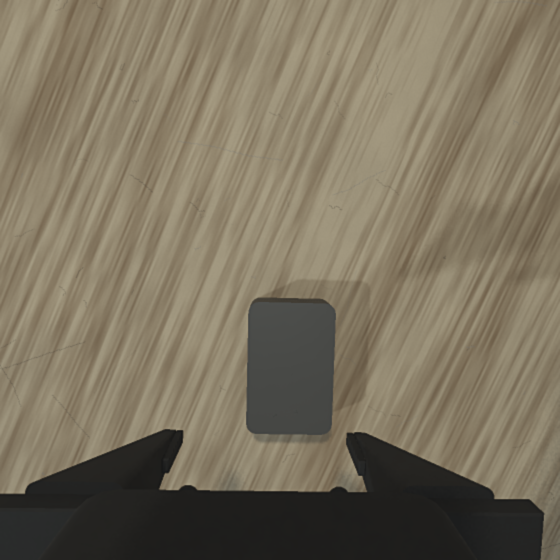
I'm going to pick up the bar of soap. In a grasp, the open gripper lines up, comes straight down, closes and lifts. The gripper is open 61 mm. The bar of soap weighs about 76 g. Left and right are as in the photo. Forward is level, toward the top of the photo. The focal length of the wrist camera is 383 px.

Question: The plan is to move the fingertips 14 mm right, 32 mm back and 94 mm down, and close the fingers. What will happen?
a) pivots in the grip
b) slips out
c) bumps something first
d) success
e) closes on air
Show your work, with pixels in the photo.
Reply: Open fingertips: (241, 413) and (338, 415)
Their height above the table: 13 mm
Way in: clear.
The fingers overlap it by 11 mm from their tips.
Width at the pads: 50 mm
Once gripped, the pads press on it head-on.
Weight: about 76 g
Center of mass: (289, 363), 32 mm horizontally from the middle of where it's gripped
The pads can hold that.
Answer: d
